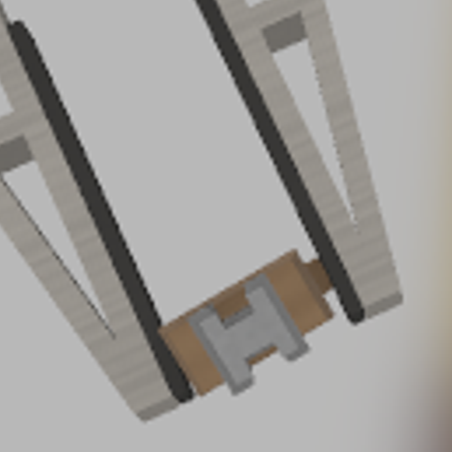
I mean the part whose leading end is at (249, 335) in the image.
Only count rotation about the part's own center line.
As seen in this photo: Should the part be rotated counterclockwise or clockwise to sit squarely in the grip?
Clockwise
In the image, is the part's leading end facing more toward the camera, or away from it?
Toward
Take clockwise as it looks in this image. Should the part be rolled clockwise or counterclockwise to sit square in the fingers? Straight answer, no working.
Clockwise
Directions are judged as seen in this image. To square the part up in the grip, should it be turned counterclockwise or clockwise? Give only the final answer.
Clockwise
